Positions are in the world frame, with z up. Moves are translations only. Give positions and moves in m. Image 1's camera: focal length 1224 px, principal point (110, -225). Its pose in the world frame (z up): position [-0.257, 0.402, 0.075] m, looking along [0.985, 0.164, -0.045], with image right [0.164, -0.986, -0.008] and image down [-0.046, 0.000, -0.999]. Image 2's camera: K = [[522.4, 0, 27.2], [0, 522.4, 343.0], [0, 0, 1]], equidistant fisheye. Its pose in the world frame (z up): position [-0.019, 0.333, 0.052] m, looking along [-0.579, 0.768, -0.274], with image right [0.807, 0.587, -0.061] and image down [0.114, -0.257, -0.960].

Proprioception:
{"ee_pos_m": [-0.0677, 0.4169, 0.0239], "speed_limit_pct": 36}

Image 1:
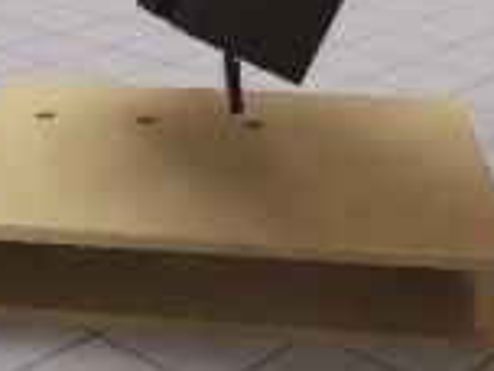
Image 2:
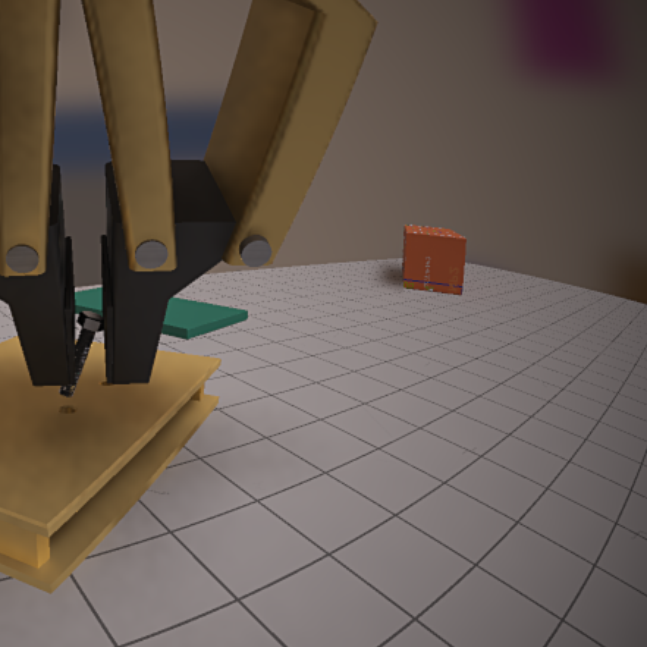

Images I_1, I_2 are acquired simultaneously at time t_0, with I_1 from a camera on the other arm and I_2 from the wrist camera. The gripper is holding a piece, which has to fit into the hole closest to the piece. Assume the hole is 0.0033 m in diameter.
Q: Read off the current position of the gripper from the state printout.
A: [-0.0677, 0.4169, 0.0239]
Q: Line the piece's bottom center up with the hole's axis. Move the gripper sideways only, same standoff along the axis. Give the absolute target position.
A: [-0.0659, 0.4145, 0.0239]
